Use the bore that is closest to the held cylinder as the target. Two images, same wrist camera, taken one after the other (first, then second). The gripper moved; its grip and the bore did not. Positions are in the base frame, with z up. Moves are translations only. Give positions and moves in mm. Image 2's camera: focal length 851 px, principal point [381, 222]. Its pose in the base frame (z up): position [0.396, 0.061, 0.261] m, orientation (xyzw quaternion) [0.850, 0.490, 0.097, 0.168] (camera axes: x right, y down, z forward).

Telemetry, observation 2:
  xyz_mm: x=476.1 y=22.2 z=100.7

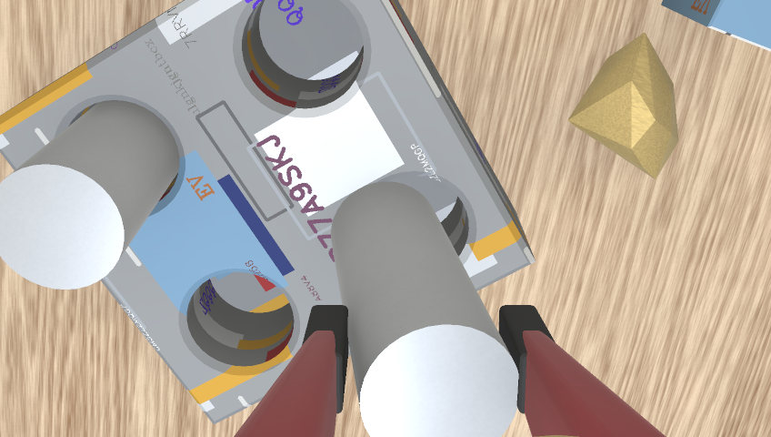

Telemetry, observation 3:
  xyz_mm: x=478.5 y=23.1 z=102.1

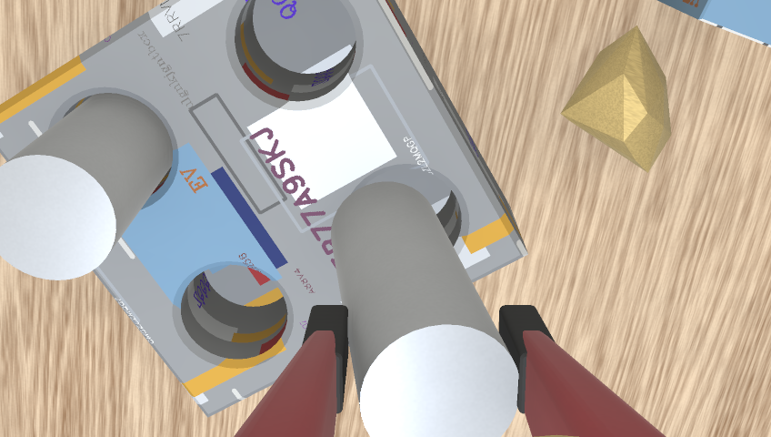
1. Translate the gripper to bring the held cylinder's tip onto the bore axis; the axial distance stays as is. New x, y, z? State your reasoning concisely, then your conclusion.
Now at x=478.5 y=23.1 z=102.1
Move by x=3.1 y=5.1 z=0.0
x: 478.5 + 3.1 = 481.6
y: 23.1 + 5.1 = 28.2
z: 102.1 + 0.0 = 102.1
So: x=481.6 y=28.2 z=102.1
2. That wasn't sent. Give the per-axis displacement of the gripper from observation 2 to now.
x=2.4 y=0.9 z=1.4
